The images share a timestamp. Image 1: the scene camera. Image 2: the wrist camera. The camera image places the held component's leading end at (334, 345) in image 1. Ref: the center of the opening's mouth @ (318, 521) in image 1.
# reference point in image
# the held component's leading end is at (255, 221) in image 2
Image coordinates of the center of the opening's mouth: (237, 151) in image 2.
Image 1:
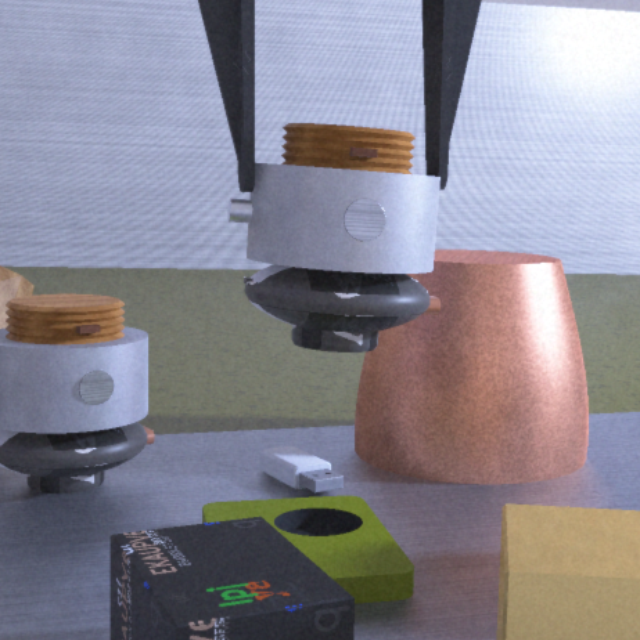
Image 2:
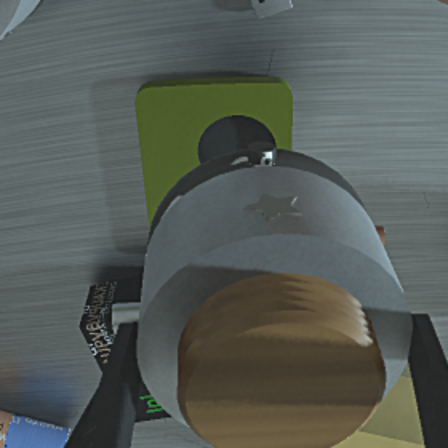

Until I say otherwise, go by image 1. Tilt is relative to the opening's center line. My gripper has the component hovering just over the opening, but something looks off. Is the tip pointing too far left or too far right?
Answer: Too far left.
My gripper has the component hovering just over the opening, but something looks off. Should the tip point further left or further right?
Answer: Further right.
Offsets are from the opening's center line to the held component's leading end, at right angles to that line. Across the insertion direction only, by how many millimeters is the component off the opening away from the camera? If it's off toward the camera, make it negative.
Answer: +4 mm
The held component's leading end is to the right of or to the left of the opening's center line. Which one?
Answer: right
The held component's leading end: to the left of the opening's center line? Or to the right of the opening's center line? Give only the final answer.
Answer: right
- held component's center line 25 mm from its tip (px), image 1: (340, 266)
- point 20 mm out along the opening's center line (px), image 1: (320, 459)
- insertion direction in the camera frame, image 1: [-0.03, 0.99, 0.11]
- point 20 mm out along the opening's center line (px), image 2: (238, 175)
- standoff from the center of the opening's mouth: 56 mm
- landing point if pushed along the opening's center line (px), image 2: (249, 143)
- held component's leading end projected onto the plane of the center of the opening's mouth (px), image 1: (329, 517)
